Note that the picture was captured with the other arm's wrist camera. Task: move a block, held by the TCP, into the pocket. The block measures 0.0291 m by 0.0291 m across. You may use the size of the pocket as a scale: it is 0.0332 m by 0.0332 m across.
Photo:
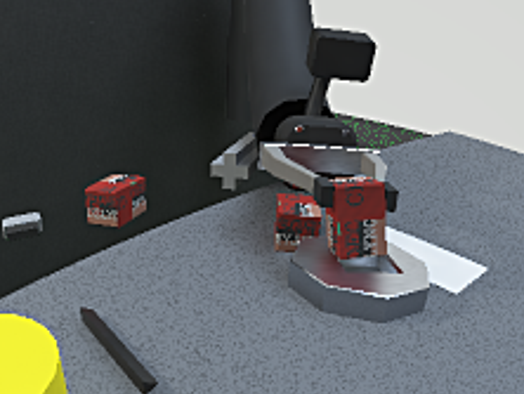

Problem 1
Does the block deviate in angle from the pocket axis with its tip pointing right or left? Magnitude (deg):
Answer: 11 deg right
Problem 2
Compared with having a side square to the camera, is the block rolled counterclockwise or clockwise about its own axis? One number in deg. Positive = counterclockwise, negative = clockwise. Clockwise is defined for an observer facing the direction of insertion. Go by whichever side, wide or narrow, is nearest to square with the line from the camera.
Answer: 16
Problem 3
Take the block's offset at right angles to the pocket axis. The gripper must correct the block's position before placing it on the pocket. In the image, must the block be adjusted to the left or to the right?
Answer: To the right
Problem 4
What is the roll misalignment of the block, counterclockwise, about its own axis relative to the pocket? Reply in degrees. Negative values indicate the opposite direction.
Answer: -2
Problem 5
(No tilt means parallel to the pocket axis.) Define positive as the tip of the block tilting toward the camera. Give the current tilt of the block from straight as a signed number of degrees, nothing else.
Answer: 6
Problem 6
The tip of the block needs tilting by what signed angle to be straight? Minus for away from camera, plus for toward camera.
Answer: -6°
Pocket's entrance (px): (365, 259)
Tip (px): (356, 251)
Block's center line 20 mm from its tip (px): (355, 220)
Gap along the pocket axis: 4 mm
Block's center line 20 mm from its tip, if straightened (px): (361, 221)
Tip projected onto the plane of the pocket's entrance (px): (355, 257)
